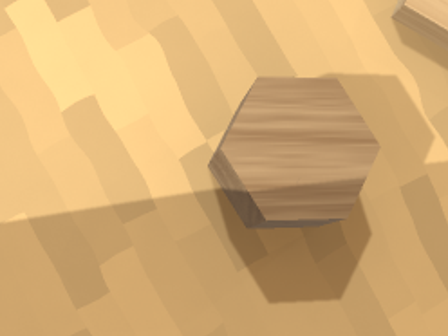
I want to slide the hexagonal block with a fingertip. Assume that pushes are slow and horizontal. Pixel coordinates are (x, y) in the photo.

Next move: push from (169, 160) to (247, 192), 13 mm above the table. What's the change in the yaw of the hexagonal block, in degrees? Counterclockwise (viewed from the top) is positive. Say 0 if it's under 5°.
20
